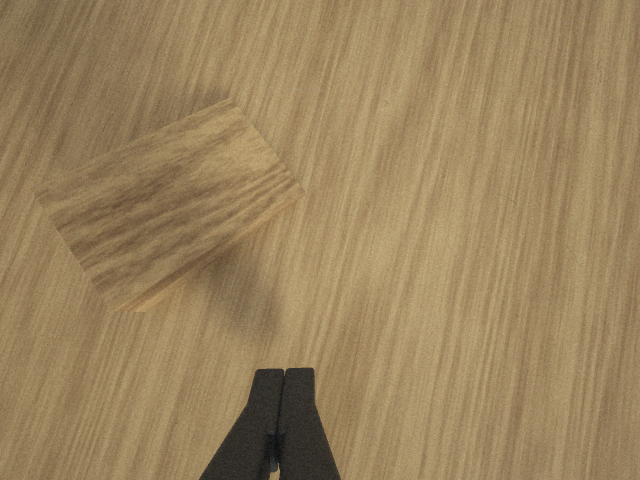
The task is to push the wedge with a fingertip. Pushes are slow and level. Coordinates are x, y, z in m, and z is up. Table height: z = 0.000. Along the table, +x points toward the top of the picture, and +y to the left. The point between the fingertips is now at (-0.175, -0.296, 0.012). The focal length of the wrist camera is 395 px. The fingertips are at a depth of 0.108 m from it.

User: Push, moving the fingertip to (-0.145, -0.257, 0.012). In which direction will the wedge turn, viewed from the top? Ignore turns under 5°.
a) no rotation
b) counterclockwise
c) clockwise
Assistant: c

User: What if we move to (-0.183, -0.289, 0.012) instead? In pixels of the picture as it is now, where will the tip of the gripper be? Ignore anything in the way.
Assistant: (259, 413)

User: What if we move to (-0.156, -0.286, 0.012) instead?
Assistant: (252, 313)
